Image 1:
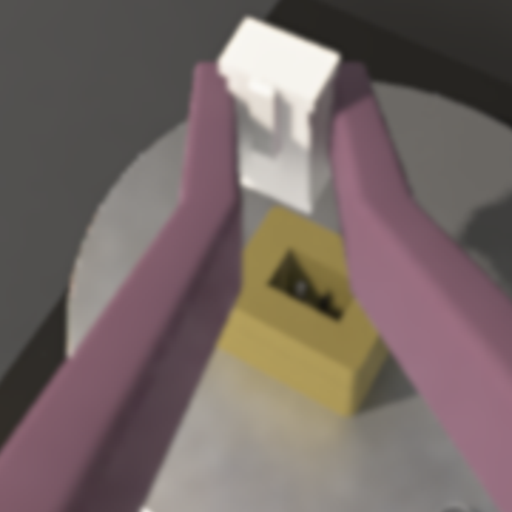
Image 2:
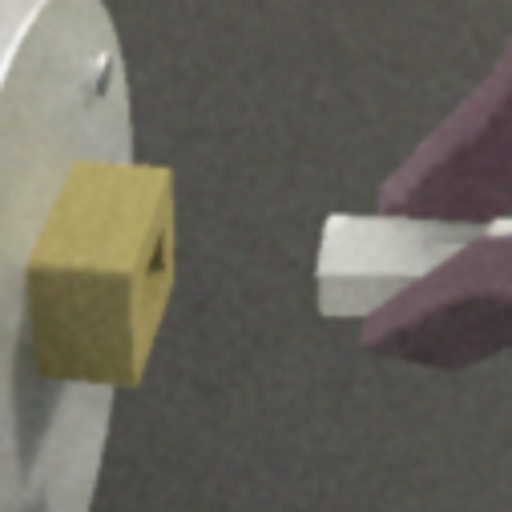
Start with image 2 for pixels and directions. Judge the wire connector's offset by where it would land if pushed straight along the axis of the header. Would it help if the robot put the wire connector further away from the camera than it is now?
No
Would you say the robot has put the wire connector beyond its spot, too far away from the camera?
Yes
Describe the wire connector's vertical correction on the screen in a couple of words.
Move it down
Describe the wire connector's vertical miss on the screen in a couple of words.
Too far up
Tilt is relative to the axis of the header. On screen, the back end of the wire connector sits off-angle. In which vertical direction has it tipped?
Up
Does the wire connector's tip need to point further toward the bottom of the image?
No
